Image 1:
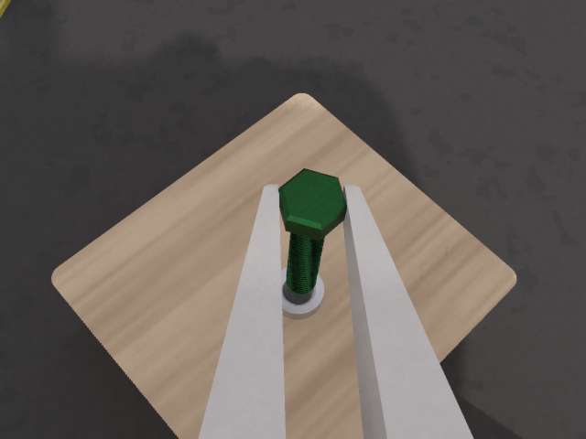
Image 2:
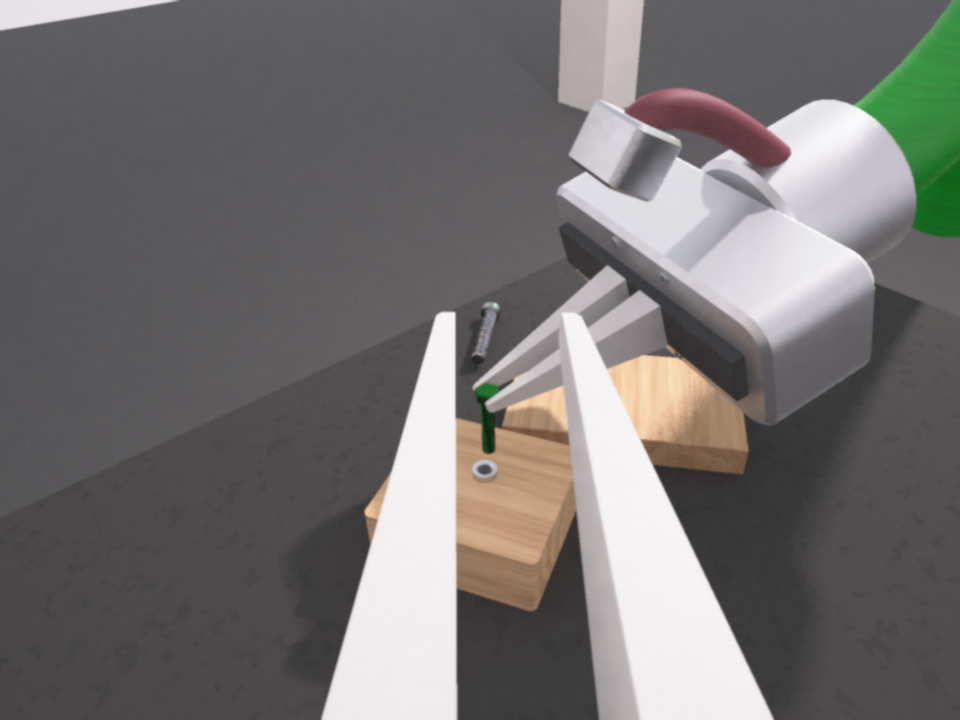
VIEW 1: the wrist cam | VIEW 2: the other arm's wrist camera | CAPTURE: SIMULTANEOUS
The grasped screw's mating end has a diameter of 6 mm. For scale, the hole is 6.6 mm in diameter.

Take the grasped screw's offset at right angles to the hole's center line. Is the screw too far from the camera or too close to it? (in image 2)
Too far from the camera, by 1.0 mm.

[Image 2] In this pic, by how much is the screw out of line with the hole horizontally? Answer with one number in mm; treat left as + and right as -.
-2.1 mm

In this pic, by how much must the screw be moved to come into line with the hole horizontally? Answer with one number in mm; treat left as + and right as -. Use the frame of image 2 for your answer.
+2.1 mm

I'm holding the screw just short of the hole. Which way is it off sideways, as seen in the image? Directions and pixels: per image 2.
Right.
